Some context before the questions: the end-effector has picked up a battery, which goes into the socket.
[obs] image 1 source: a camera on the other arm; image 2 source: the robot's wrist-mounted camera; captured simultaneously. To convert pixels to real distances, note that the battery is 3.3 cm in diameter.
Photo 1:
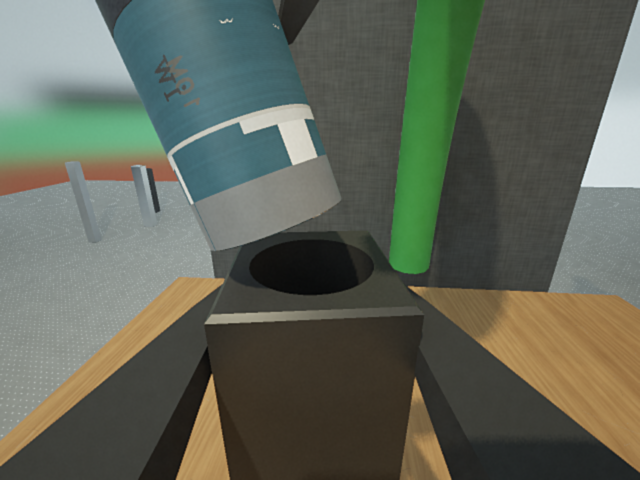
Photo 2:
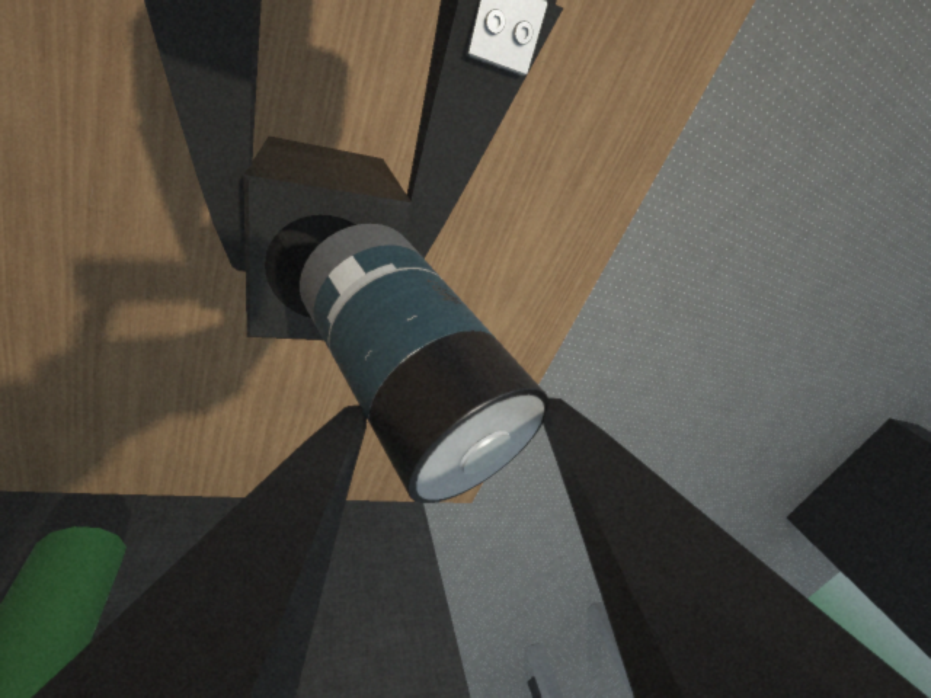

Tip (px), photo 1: [277, 222]
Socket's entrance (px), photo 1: [311, 261]
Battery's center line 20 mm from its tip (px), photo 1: [244, 141]
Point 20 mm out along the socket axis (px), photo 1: [311, 189]
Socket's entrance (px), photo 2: [326, 271]
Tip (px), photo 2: [360, 277]
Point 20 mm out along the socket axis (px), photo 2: [327, 301]
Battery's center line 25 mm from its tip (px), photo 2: [401, 334]
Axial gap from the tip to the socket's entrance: 1.29 cm
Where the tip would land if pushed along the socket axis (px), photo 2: [356, 260]
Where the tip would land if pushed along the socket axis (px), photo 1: [280, 270]

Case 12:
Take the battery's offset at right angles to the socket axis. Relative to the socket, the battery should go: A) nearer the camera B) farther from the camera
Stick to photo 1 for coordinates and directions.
B

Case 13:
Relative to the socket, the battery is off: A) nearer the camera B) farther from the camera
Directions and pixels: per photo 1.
A

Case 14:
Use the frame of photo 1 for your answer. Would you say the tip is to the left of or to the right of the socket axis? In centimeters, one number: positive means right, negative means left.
-0.84

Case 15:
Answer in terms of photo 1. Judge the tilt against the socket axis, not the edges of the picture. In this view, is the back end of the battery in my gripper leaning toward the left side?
Yes

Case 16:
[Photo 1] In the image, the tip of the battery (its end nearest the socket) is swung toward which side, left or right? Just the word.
right

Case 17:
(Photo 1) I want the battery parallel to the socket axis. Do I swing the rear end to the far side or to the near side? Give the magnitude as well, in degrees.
9° to the near side

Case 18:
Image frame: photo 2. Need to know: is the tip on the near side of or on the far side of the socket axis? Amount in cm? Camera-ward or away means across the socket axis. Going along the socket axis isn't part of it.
0.28 cm to the near side

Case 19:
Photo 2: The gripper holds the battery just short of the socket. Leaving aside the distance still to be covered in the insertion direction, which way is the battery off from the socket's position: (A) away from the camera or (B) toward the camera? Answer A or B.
B

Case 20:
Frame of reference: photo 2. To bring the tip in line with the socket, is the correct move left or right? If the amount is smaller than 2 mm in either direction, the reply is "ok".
Left

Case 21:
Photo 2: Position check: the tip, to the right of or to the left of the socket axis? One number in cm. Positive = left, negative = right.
-0.91
